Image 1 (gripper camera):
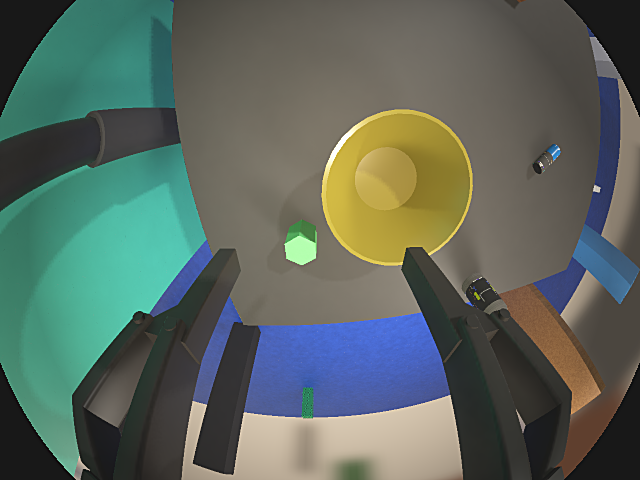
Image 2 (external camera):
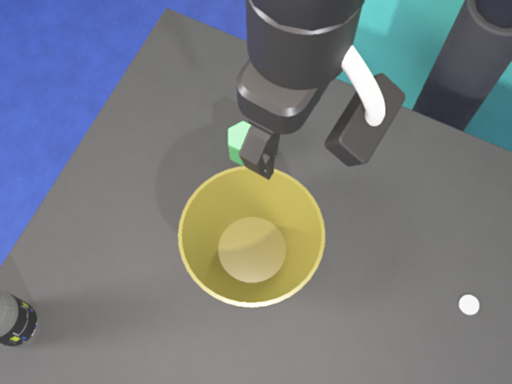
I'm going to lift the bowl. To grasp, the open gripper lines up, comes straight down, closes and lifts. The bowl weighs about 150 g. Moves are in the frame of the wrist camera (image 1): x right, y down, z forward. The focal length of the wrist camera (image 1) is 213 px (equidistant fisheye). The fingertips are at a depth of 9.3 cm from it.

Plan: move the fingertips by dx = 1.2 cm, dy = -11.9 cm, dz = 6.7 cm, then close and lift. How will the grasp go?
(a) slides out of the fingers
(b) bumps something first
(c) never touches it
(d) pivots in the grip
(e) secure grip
b
